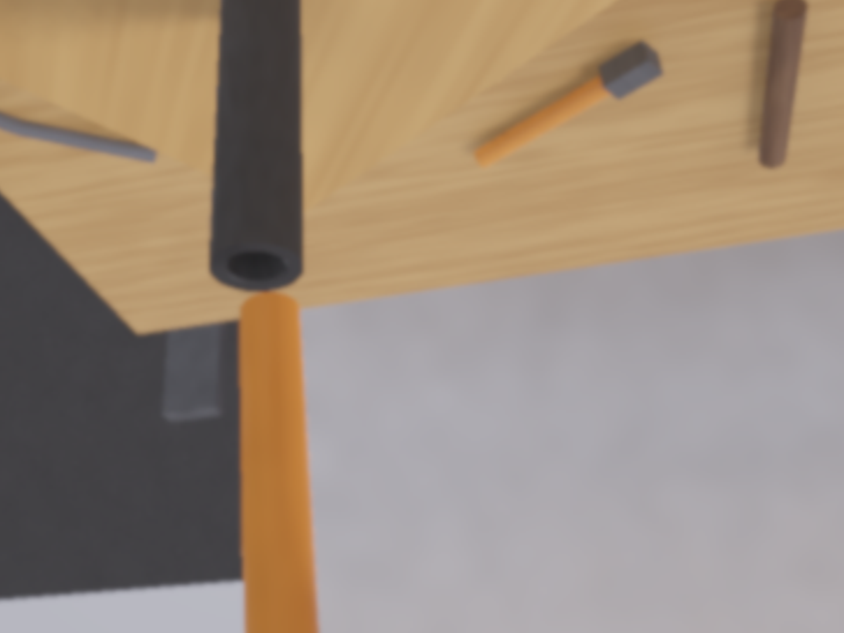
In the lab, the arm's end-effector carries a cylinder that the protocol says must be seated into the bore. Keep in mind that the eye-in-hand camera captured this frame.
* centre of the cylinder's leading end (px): [269, 310]
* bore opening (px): [256, 268]
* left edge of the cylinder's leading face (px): [239, 311]
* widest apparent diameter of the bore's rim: 59 px
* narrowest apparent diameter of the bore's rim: 30 px
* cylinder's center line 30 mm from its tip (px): [279, 563]
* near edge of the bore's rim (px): [256, 253]
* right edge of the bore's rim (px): [285, 269]
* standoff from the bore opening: 8.1 mm
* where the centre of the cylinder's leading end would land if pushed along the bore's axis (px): [270, 249]
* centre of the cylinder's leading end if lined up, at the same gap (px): [255, 328]

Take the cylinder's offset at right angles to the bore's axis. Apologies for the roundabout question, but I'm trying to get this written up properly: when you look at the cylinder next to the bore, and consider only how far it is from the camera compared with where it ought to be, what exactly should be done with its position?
Move it farther from the camera

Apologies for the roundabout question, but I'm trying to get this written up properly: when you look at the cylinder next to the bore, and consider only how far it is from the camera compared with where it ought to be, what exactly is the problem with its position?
It's too close to the camera

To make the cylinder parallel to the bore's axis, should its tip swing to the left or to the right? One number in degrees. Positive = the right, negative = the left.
2

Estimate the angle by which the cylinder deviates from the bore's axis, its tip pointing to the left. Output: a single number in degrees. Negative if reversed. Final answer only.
2

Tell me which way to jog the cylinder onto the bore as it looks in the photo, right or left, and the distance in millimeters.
Left, 1.7 millimeters

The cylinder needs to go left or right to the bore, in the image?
Left

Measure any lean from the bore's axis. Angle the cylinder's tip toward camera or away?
toward

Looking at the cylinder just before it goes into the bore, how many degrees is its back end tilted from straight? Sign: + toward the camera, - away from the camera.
+9°
